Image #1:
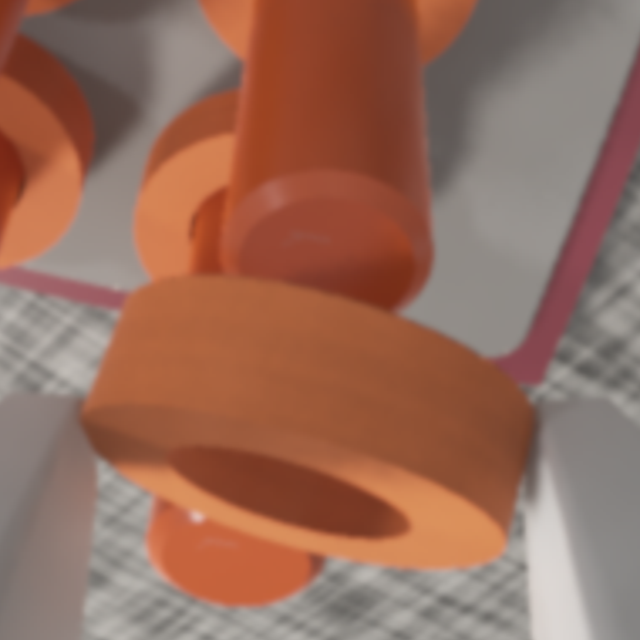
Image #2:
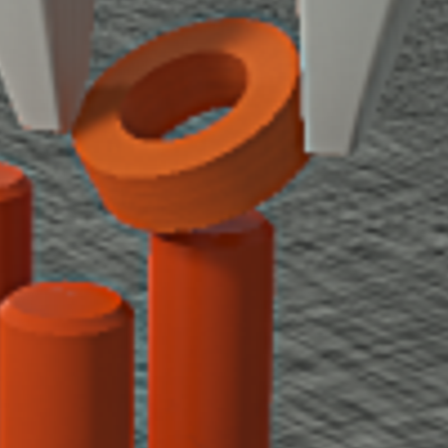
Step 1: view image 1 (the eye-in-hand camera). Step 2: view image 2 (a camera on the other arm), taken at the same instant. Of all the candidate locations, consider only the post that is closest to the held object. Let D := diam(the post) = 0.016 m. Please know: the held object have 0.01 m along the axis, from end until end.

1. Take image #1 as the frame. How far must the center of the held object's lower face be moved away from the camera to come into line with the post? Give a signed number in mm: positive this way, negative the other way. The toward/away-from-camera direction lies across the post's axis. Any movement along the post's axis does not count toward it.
-2.1

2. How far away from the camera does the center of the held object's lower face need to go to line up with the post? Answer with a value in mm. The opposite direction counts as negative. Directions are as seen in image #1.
-2.1

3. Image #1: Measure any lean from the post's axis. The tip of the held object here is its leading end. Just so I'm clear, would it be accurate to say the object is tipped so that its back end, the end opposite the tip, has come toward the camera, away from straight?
No

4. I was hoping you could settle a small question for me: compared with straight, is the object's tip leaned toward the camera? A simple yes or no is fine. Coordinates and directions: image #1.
Yes

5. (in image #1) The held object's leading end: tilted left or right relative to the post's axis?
right

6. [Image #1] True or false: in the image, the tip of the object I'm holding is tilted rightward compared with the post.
True
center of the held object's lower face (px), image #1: x=326, y=373
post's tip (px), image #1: x=326, y=267
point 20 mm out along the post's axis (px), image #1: x=320, y=460
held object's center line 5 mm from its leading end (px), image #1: x=306, y=436
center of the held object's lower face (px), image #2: x=210, y=152
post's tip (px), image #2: x=212, y=217
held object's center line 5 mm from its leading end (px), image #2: x=196, y=122
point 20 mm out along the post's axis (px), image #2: x=214, y=66
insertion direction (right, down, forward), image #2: [0.03, 0.96, 0.28]
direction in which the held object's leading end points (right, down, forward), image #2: [0.44, 0.74, 0.51]
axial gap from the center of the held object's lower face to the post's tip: 9.4 mm
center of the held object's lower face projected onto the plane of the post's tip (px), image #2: x=209, y=222
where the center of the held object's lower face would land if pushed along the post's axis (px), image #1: x=329, y=288

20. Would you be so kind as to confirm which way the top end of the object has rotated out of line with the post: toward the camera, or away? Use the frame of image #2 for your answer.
Toward
